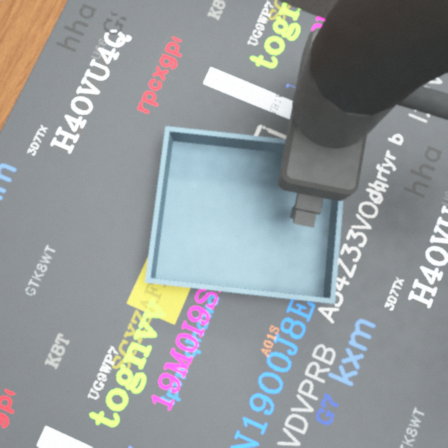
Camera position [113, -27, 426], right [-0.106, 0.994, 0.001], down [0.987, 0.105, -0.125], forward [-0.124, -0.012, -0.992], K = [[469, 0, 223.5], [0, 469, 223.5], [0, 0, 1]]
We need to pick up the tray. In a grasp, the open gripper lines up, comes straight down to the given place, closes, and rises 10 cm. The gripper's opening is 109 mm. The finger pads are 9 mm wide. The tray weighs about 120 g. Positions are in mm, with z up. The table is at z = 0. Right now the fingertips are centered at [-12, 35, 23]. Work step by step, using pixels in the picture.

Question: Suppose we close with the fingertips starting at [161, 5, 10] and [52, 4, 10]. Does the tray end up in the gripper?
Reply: Open fingertips: [254, 342] and [264, 218]
Their height above the table: 10 mm
Way in: clear.
The fingers overlap it by 22 mm from their tips.
Width at the pads: 3 mm
Once gripped, the pads press on it head-on.
Weight: about 120 g
Center of mass: [246, 216], 68 mm horizontally from the middle of where it's gripped
The pads can hold that.
Answer: Yes
